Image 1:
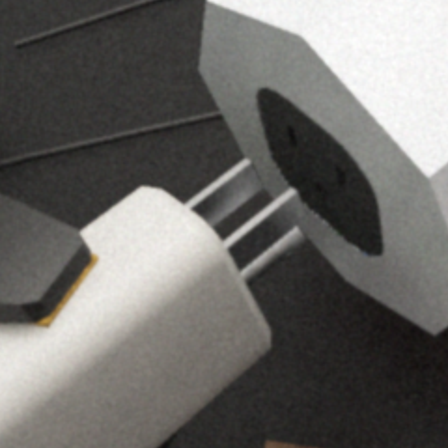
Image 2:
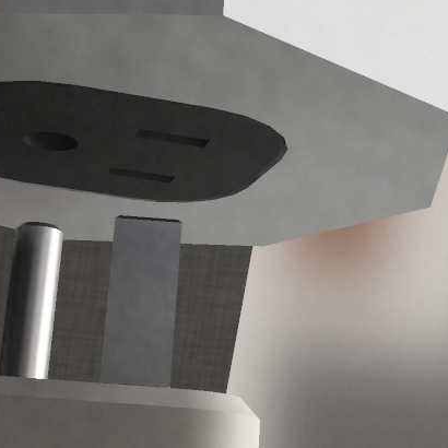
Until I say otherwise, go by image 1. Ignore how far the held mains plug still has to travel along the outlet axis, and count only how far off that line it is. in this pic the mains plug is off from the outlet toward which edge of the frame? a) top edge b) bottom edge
b
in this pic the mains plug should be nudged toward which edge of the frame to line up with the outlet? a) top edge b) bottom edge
a
